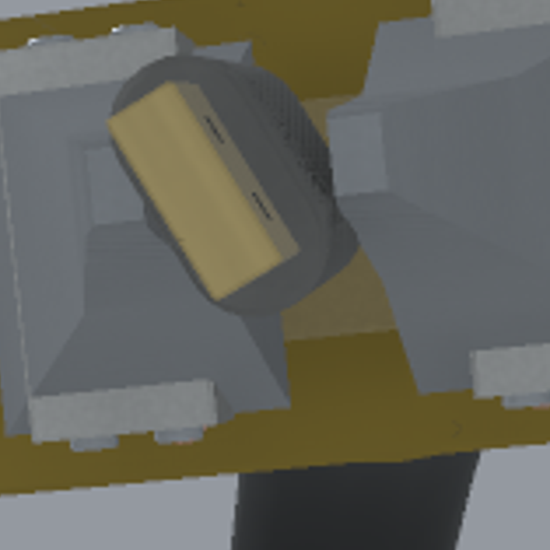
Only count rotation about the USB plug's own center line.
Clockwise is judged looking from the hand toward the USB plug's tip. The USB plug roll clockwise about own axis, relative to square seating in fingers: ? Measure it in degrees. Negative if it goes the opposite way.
25
